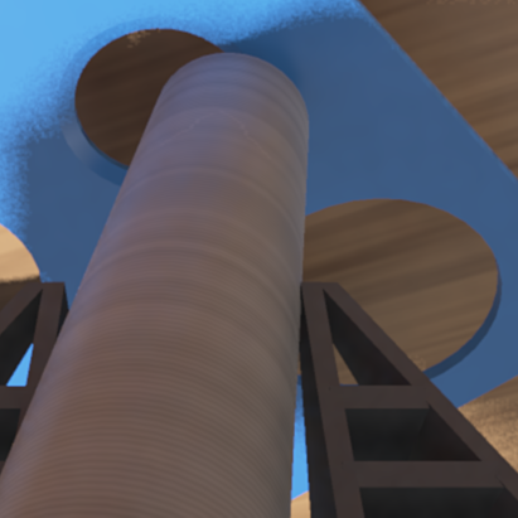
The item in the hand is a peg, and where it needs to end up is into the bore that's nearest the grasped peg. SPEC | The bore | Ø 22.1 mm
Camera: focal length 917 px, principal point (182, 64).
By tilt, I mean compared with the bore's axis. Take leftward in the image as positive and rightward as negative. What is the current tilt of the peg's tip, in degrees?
-8°
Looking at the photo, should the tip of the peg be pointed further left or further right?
It should be pointed further left.
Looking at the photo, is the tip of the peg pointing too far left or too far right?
It's pointing too far right.
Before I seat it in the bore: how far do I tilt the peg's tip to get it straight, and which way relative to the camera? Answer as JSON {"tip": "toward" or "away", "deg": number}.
{"tip": "toward", "deg": 7}
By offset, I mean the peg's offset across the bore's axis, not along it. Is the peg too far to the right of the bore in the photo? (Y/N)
Y
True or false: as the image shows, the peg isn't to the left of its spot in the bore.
True
